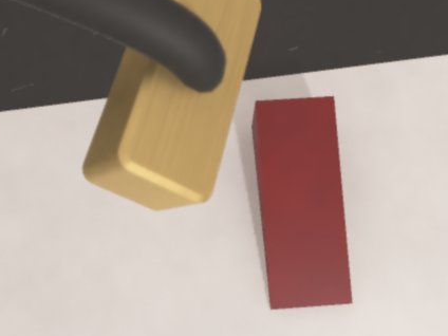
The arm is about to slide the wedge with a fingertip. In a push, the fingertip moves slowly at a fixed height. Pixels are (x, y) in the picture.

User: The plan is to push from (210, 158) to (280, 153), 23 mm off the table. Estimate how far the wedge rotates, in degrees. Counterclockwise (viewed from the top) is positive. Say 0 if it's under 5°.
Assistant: -13
